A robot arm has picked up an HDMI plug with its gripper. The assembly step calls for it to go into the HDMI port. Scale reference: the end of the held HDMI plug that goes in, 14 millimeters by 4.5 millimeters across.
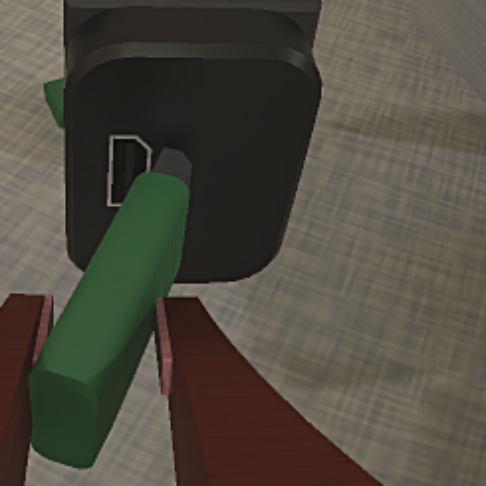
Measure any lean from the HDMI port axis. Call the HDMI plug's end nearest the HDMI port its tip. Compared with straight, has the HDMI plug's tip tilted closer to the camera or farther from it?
Farther from the camera.
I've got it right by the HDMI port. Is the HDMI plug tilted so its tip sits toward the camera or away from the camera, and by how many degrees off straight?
Tip away from the camera, 12°
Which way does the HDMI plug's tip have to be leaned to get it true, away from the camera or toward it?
Toward
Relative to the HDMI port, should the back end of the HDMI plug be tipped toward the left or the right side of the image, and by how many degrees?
Toward the right side, 18 degrees
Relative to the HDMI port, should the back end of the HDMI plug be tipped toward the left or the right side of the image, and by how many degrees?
Toward the right side, 18 degrees
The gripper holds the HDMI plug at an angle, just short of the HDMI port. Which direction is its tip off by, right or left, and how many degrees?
Right, 18 degrees
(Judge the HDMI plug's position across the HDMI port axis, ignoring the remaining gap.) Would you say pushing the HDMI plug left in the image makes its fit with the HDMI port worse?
No
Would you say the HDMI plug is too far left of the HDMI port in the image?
No
